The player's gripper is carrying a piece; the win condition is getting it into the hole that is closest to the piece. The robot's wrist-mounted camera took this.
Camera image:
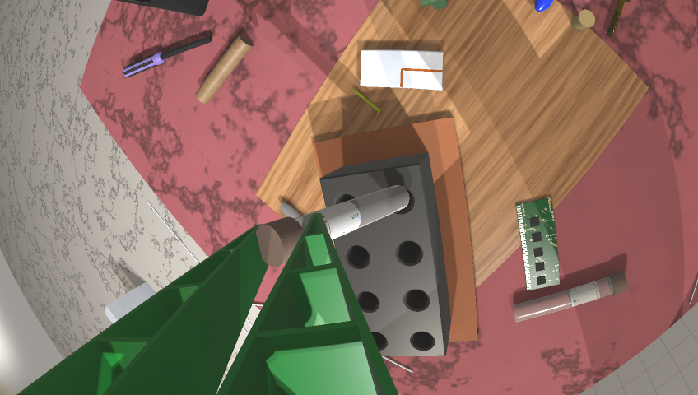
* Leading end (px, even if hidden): (399, 196)
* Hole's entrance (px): (399, 200)
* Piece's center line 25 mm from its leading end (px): (378, 204)
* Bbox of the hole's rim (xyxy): [387, 187, 412, 212]
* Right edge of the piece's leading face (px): (409, 198)
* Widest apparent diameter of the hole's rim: 26 px
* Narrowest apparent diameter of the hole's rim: 24 px
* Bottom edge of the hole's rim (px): (399, 212)
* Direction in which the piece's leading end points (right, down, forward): [0.62, -0.20, 0.76]
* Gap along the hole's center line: 5.9 mm
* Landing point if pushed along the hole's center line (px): (401, 194)
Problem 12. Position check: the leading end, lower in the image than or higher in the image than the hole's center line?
Higher
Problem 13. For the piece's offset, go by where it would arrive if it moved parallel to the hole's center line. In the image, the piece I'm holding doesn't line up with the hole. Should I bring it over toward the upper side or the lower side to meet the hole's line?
lower
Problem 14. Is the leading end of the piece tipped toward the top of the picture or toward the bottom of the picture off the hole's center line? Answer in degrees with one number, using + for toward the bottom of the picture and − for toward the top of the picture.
1
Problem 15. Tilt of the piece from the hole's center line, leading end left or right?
Right
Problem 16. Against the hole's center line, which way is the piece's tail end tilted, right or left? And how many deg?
Left, 20°
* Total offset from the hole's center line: 4.0 mm
